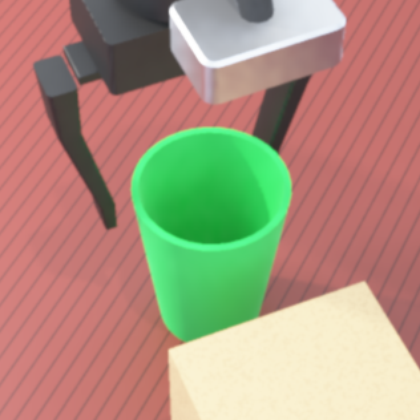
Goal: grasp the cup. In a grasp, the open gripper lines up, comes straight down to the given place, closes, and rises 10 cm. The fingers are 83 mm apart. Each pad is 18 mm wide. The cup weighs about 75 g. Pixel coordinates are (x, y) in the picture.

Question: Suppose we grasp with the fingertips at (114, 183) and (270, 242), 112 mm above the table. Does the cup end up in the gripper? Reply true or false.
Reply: false
